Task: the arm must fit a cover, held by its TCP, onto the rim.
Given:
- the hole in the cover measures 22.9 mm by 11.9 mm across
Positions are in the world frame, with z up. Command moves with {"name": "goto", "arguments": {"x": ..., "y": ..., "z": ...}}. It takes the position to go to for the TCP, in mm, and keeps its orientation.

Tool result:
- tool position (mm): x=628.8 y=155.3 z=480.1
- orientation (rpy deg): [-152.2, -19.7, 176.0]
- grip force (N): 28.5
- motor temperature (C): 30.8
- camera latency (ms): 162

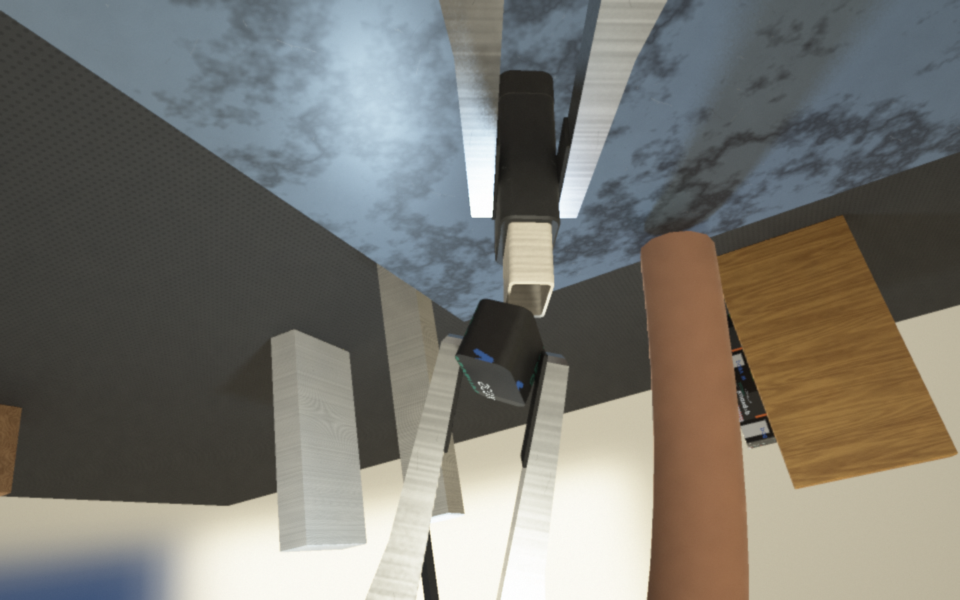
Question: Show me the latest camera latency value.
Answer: 162 ms
